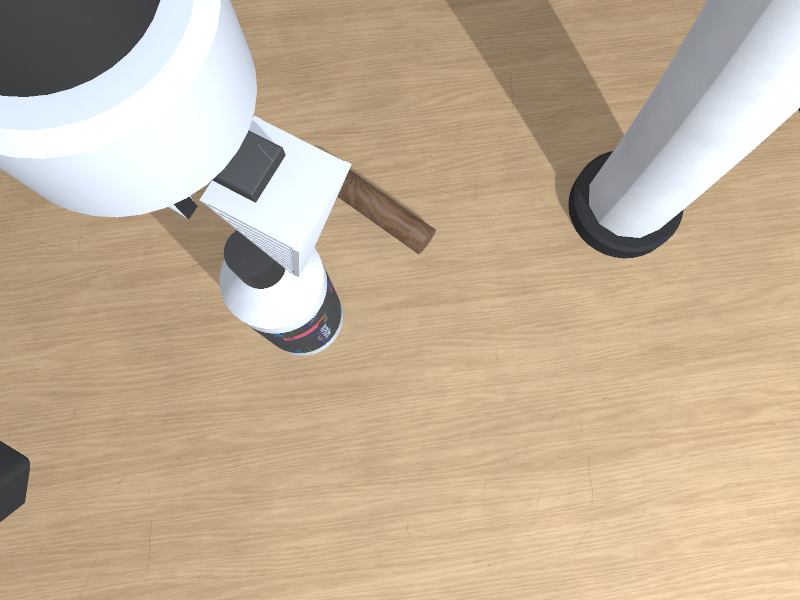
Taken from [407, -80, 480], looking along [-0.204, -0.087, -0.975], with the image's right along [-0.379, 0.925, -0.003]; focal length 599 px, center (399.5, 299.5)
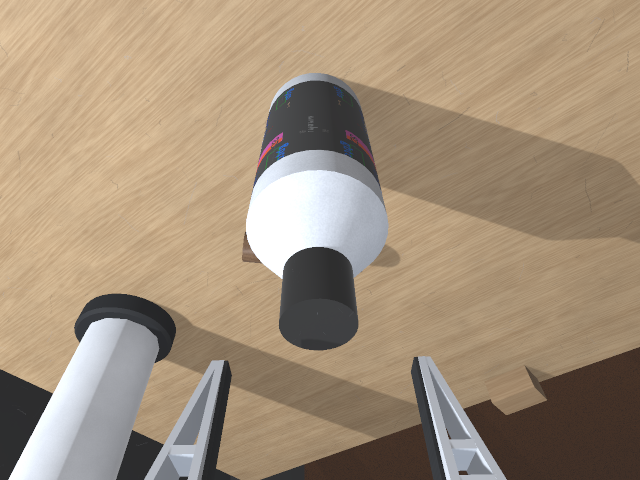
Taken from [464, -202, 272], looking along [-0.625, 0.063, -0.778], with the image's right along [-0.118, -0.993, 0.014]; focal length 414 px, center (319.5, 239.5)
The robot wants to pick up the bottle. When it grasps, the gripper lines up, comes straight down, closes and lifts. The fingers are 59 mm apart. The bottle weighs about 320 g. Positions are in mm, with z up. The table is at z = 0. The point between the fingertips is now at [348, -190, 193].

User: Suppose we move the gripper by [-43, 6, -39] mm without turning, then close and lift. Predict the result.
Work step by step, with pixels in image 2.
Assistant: Open fingertips: [254, 348] and [381, 345]
Their height above the table: 153 mm
Way in: clear.
Between the pads: nothing. They close 26 mm to the side of it.
Answer: The fingers miss it, and close on air.
